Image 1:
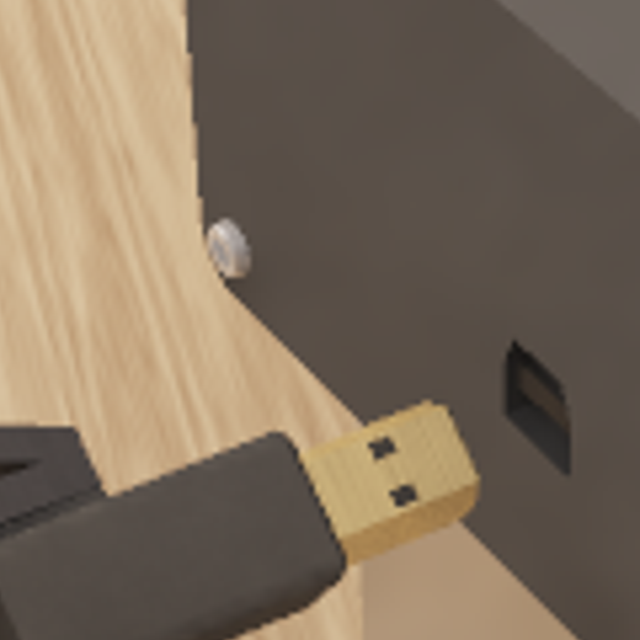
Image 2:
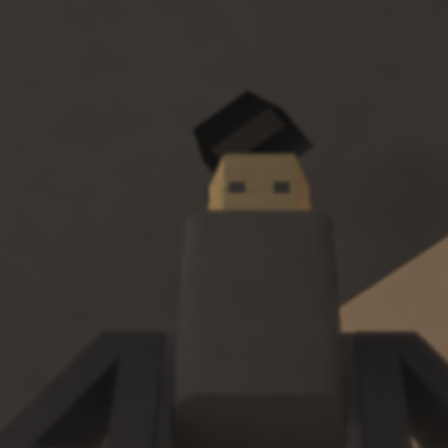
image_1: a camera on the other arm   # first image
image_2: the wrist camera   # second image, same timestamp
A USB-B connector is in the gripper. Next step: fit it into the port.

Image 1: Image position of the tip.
(448, 456)
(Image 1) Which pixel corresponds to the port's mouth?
(537, 404)
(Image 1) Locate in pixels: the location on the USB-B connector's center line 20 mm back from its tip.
(195, 560)
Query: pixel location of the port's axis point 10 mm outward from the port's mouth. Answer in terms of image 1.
(417, 456)
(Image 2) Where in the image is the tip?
(259, 192)
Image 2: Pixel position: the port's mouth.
(247, 141)
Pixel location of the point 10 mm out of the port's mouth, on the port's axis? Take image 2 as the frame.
(250, 197)
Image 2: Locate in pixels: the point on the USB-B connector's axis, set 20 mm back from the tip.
(259, 331)
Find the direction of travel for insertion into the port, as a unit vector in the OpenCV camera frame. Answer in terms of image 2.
[-0.03, -0.45, 0.89]
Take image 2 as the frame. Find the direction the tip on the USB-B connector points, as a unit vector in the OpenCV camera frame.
[0.00, -0.47, 0.88]
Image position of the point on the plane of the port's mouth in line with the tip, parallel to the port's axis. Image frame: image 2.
(257, 150)
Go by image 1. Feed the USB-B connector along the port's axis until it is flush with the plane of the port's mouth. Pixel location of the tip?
(537, 418)
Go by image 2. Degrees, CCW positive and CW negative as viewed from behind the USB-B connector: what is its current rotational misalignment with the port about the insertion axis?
-37.6°
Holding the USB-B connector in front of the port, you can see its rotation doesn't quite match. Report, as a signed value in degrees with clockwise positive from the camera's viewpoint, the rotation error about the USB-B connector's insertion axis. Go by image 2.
+37.6 degrees
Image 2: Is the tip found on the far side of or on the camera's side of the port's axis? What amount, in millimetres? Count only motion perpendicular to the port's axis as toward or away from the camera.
0.9 mm to the far side
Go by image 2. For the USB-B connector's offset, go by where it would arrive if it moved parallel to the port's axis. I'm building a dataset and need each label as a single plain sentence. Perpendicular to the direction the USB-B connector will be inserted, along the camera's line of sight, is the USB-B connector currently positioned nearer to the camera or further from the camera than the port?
It is positioned further from the camera.
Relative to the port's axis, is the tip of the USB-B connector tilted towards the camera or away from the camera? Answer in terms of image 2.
Towards
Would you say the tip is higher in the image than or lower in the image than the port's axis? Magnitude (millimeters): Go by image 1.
0.9 mm lower
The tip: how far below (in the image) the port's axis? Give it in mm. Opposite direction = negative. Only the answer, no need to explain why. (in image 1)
0.9
